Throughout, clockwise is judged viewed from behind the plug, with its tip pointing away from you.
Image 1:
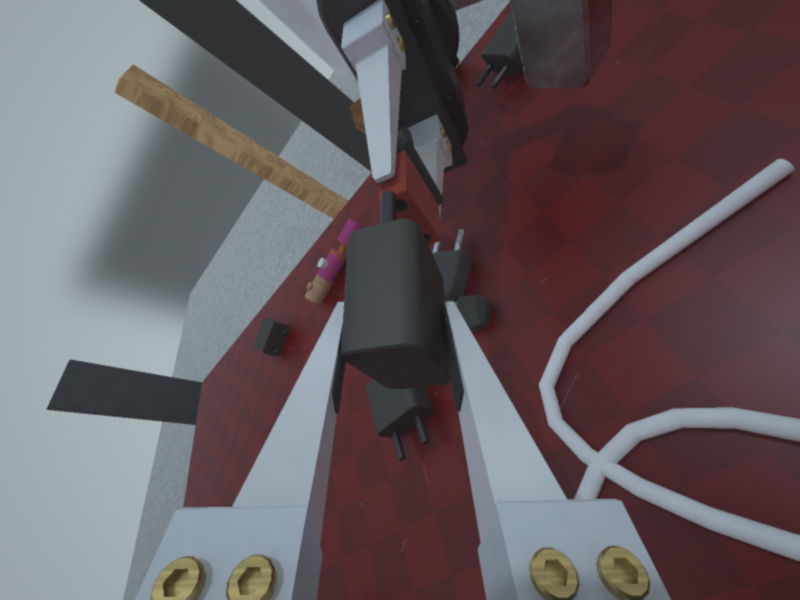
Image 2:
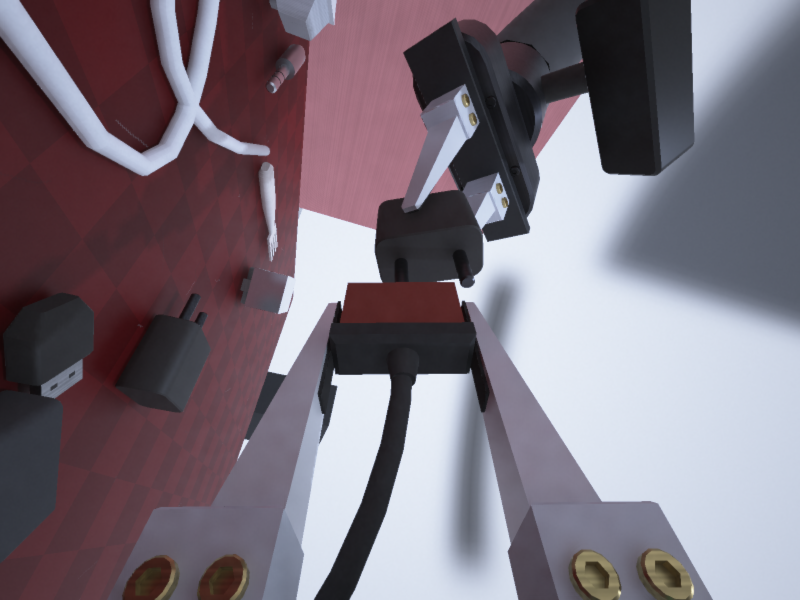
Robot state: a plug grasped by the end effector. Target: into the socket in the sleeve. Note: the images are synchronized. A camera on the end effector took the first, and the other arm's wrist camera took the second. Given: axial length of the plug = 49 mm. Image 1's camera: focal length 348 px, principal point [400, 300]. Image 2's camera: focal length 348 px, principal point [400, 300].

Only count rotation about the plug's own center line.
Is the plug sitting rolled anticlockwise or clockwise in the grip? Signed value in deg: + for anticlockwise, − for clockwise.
+20.0
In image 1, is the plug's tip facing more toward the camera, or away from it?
Away
